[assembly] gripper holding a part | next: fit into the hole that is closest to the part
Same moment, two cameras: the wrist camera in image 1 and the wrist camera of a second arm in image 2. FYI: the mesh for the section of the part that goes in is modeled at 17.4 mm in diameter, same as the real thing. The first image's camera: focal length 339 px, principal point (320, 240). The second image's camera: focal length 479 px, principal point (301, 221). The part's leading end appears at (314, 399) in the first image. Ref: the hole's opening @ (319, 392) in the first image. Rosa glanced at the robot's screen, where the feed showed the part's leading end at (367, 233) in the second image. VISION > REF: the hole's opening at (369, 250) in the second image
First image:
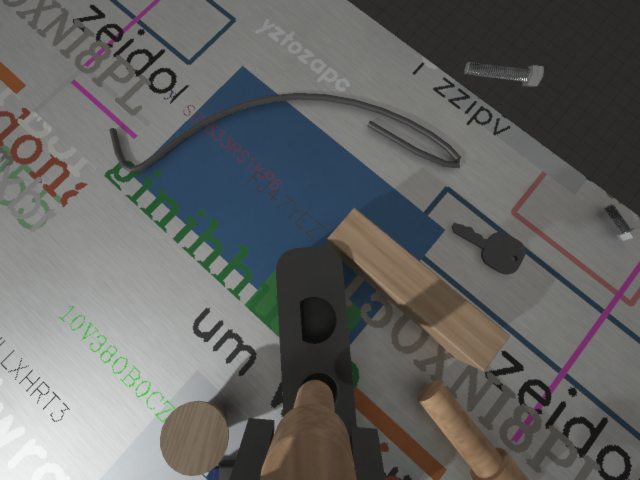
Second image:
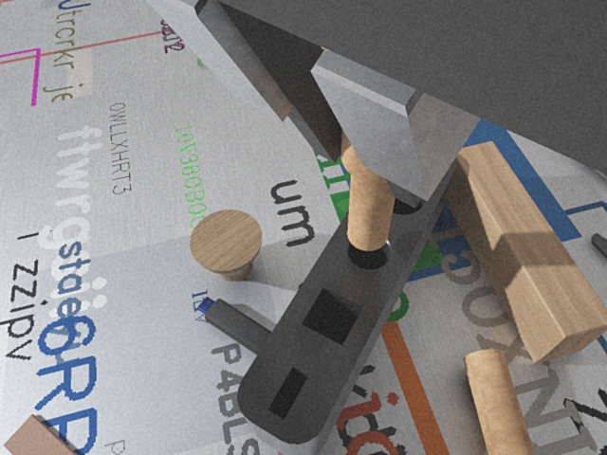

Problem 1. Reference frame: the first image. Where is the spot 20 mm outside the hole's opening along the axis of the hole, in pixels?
(318, 404)

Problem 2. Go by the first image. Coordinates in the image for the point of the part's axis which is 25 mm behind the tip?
(313, 418)

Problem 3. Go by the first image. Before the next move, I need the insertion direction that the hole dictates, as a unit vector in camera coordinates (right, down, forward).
[0.01, 0.17, 0.99]

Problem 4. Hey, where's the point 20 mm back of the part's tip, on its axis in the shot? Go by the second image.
(371, 206)

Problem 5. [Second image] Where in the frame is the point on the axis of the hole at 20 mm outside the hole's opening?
(372, 226)

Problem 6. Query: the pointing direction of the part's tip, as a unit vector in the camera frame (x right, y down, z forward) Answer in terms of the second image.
[0.05, 0.56, 0.82]

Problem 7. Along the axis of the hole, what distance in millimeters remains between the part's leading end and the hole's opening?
12.3 mm

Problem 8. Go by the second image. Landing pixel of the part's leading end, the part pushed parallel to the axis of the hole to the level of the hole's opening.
(365, 248)

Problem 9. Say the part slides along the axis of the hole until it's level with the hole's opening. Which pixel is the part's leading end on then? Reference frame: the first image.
(315, 392)

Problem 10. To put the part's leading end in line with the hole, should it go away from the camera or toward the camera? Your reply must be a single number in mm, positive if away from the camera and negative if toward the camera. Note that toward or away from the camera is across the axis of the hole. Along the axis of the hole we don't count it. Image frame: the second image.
-0.9

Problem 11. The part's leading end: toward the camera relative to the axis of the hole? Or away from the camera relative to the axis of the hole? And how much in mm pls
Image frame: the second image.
0.9 mm away

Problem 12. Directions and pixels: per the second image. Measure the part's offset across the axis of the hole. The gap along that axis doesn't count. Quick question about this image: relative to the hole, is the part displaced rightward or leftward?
It's displaced leftward.

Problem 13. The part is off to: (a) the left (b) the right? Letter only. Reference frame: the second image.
a

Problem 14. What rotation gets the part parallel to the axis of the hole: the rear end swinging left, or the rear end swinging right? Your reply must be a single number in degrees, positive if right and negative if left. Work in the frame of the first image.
0

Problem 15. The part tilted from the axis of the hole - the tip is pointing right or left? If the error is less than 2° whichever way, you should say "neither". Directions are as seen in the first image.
neither
